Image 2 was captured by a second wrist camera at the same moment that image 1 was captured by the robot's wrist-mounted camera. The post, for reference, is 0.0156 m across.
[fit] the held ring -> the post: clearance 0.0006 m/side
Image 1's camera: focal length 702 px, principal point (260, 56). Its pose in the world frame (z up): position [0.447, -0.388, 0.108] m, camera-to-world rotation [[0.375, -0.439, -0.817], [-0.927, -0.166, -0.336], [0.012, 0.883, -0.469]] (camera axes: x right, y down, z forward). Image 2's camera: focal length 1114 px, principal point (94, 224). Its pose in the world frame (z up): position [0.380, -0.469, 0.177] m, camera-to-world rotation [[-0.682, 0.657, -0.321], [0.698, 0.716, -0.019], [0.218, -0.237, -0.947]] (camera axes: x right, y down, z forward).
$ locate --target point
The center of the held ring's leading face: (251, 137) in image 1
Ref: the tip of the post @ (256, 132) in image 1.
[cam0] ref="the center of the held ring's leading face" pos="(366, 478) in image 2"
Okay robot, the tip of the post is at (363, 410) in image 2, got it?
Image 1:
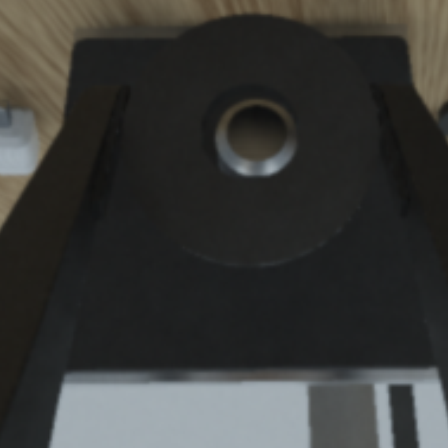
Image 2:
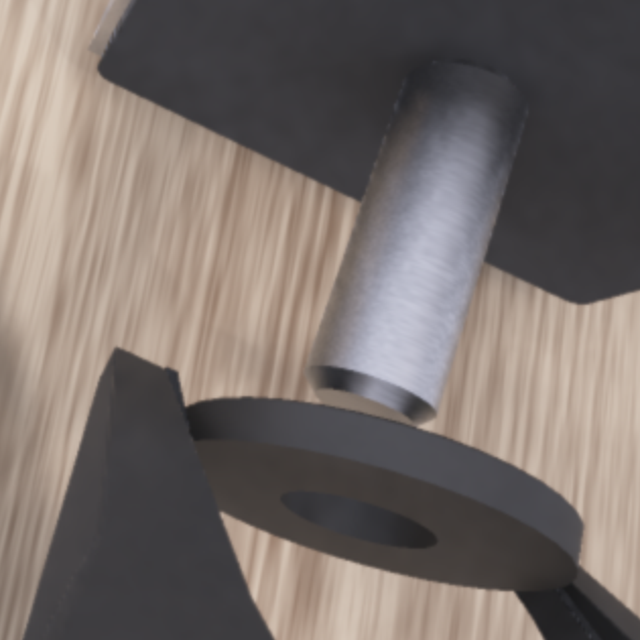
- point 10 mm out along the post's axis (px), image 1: (256, 111)
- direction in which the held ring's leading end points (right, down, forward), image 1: [0.03, 0.37, 0.93]
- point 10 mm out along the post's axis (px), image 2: (337, 492)
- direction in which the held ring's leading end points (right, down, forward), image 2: [0.31, -0.86, 0.40]
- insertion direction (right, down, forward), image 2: [0.37, -0.88, 0.31]
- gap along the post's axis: 8 mm
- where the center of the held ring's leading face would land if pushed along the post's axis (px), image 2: (388, 410)
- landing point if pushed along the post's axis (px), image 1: (251, 153)
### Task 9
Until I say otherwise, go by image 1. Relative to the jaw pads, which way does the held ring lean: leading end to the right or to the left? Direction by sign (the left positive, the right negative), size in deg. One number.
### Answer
-3
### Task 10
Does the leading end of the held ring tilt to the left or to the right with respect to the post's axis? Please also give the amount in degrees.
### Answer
right, 2°
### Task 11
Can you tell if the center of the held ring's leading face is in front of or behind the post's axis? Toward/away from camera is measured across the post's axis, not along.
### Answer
in front
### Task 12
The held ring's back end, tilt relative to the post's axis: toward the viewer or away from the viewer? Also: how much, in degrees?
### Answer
toward, 6°
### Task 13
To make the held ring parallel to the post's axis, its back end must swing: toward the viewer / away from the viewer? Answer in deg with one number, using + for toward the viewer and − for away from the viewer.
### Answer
-6
